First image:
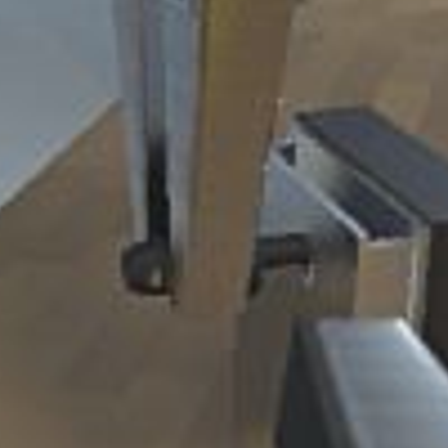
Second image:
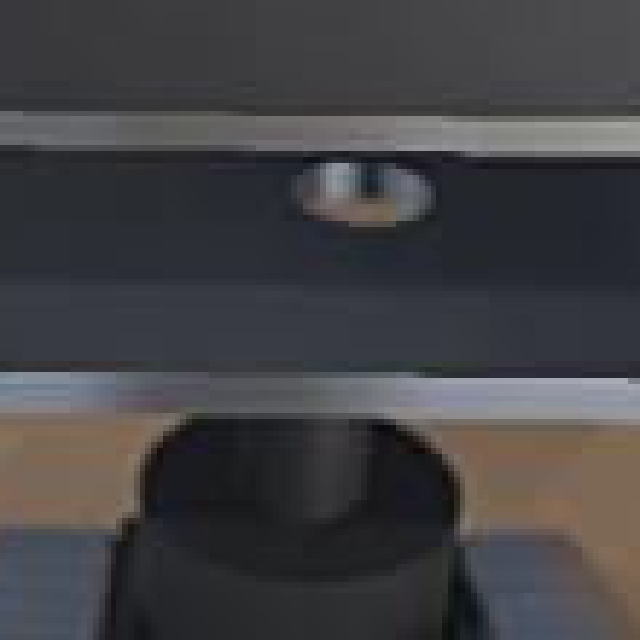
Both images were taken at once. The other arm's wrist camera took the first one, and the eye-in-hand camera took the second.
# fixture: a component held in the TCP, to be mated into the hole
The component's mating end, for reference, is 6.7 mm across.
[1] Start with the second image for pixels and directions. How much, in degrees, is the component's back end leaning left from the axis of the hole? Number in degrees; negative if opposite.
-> 0.0
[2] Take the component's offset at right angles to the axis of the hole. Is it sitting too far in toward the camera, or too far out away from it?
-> Too far in toward the camera
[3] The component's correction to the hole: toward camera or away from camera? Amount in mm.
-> Away from camera, 5.4 mm.
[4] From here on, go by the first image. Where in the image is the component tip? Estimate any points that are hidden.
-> (304, 247)
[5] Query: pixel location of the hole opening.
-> (308, 274)
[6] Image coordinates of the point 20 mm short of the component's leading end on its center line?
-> (212, 259)
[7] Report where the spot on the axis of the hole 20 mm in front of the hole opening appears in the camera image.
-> (216, 286)
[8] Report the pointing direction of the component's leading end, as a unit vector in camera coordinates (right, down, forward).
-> [0.98, -0.14, 0.12]
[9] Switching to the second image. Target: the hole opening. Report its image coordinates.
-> (358, 229)
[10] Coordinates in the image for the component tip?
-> (318, 279)
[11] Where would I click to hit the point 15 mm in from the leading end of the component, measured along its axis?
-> (295, 528)
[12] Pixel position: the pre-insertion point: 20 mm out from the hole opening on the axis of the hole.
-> (324, 545)
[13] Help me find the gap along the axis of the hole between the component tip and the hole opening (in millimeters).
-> 0.2
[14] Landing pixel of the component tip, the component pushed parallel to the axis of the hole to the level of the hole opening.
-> (319, 276)
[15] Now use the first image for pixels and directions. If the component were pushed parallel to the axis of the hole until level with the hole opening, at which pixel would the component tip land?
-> (305, 247)
